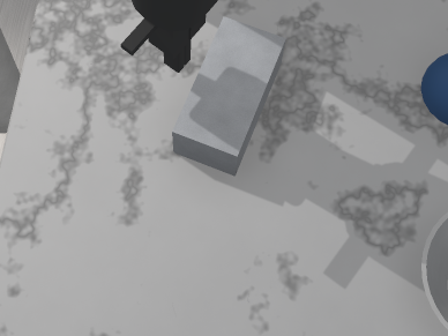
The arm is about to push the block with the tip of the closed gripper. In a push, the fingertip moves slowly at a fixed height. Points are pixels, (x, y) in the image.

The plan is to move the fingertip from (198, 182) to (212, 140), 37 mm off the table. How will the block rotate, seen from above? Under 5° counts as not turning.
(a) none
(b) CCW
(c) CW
a
